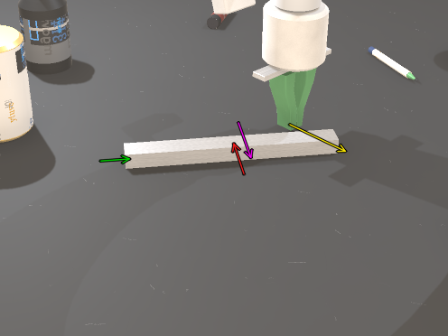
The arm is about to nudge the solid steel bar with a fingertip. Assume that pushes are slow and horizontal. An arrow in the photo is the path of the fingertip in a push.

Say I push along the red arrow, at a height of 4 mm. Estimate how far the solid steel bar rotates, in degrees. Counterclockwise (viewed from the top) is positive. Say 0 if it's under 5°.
20
